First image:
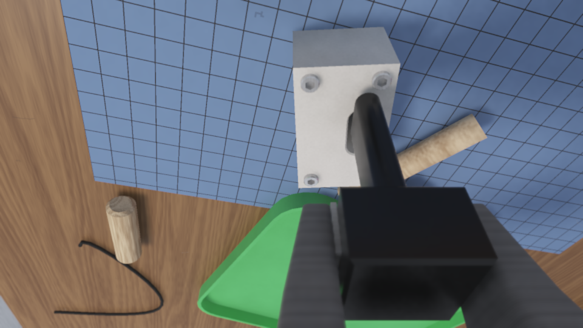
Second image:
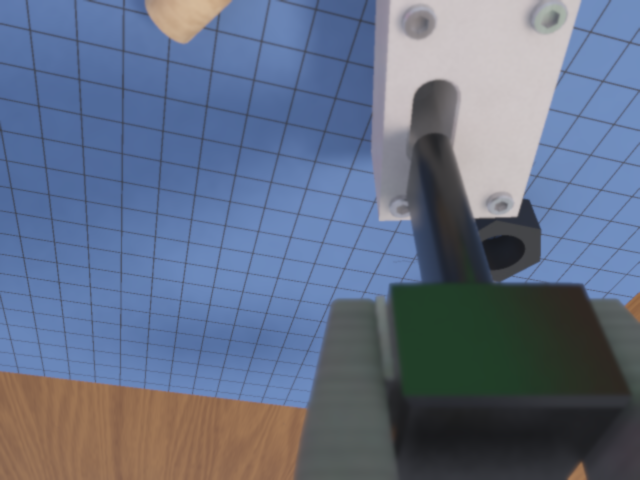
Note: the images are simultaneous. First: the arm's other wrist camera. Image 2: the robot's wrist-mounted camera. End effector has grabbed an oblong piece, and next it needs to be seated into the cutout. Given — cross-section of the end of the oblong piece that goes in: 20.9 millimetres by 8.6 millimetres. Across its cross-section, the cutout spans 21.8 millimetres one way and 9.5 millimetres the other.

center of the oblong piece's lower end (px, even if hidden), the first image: (364, 115)
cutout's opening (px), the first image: (359, 133)
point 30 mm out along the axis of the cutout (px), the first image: (373, 192)
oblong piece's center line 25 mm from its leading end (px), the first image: (376, 165)
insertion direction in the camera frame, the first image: [0.00, -0.69, 0.72]
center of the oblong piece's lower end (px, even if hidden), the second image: (427, 168)
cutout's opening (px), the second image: (432, 125)
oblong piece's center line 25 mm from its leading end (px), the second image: (445, 246)
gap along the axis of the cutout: 2.2 mm
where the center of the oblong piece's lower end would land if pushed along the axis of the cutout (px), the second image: (426, 162)
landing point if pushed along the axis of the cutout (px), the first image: (363, 111)

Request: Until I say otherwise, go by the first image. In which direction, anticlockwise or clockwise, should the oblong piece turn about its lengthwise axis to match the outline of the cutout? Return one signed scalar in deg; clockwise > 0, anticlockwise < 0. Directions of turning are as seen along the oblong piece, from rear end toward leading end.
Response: -3

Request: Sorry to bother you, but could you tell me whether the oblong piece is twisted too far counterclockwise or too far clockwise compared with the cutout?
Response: Clockwise

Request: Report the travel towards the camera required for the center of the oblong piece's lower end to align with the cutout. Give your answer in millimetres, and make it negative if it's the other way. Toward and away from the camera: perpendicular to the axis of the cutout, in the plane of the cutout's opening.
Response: -9.6

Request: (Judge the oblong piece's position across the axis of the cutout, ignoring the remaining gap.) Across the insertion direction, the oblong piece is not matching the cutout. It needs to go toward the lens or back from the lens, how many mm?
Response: Back from the lens, 9.6 mm.

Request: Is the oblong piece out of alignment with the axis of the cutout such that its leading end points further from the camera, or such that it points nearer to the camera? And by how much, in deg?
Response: 1° nearer

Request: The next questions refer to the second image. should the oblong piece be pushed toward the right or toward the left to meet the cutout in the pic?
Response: toward the right

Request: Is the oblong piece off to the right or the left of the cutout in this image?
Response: The left
